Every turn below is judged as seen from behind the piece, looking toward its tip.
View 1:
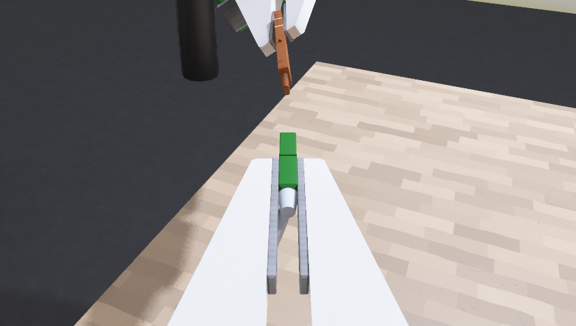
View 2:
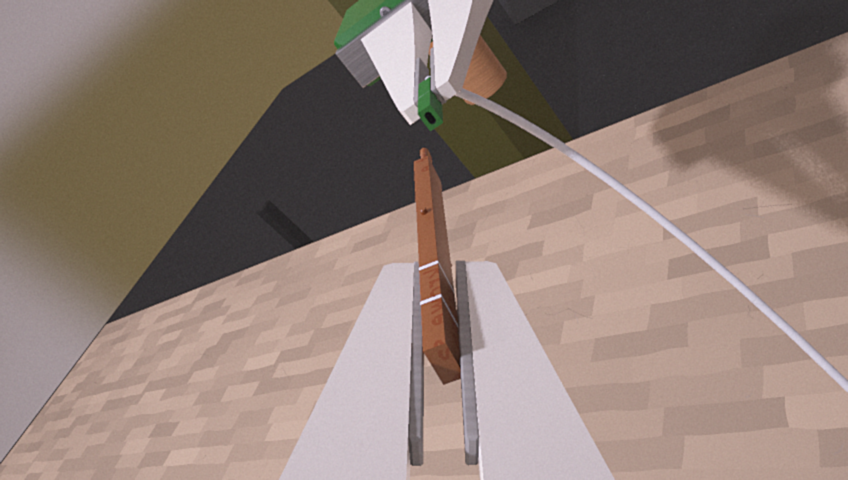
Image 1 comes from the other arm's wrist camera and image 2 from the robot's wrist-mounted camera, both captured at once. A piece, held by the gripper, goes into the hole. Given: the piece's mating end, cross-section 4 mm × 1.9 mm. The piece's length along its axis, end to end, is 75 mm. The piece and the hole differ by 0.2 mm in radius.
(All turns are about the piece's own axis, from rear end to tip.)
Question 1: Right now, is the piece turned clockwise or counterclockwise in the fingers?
Counterclockwise
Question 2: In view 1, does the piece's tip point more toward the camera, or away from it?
Toward
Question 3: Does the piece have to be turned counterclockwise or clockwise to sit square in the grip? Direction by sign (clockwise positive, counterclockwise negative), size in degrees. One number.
22
